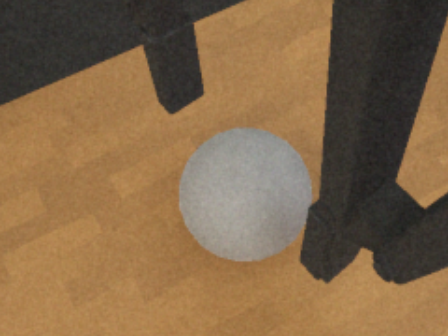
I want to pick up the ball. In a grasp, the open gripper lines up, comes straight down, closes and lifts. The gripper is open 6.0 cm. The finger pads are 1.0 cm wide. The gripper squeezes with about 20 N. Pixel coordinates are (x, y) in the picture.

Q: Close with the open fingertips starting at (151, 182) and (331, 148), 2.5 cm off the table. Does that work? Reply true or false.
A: true
